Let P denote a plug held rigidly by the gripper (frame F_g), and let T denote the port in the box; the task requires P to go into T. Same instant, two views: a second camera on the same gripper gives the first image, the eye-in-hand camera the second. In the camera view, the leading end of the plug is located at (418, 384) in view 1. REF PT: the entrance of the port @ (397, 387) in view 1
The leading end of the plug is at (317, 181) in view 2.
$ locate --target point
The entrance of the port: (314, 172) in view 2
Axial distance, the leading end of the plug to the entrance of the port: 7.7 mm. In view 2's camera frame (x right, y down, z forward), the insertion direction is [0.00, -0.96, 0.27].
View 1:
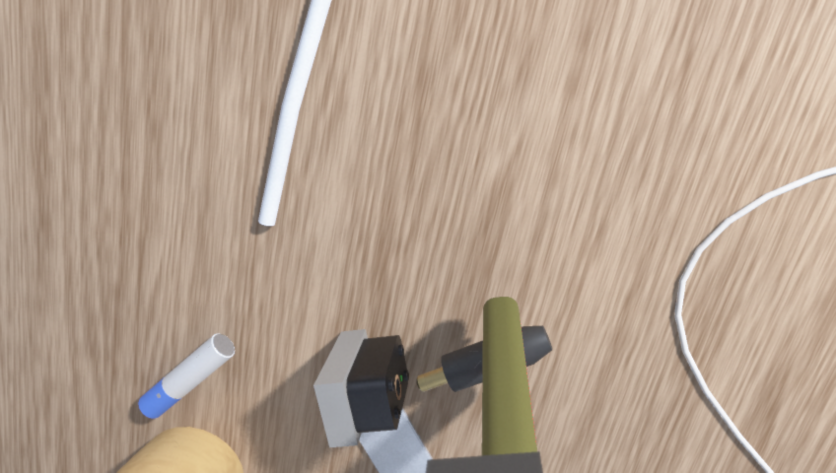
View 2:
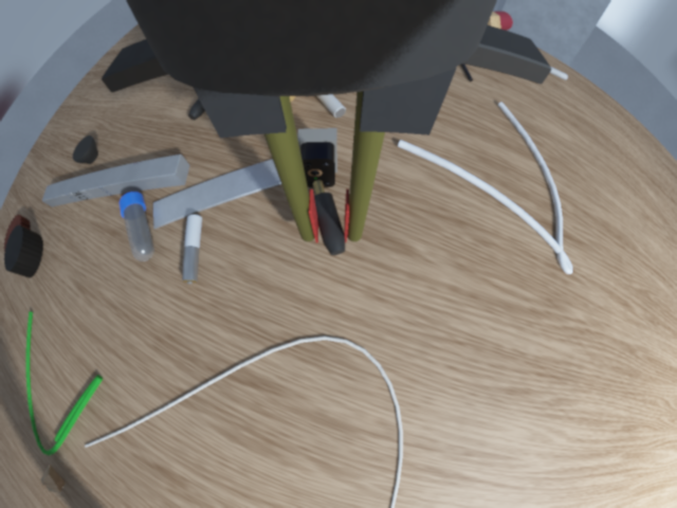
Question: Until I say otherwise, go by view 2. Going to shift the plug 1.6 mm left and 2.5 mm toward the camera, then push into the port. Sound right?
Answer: Not yet. That move goes the wrong way. Swing the plug's tail end 16 deg left, pivoting on its tip. Move the plug 1.6 mm left and 2.5 mm away from the camera. Then push it straight in.

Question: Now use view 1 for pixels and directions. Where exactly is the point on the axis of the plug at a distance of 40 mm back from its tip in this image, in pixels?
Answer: (533, 342)

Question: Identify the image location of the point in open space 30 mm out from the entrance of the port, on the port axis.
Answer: (487, 379)

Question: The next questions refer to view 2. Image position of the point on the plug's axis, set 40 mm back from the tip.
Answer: (335, 244)

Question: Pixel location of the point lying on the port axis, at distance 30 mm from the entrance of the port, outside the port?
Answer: (313, 218)

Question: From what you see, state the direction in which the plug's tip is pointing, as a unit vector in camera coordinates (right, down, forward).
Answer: [-0.27, -0.93, 0.26]

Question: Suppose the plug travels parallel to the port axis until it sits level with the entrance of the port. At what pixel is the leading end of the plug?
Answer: (317, 170)

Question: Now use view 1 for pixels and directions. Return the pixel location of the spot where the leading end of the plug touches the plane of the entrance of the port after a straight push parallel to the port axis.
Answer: (395, 386)

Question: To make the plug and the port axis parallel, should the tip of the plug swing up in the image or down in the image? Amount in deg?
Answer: up, 14 deg

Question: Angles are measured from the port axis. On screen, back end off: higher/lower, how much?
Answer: Higher, 14°
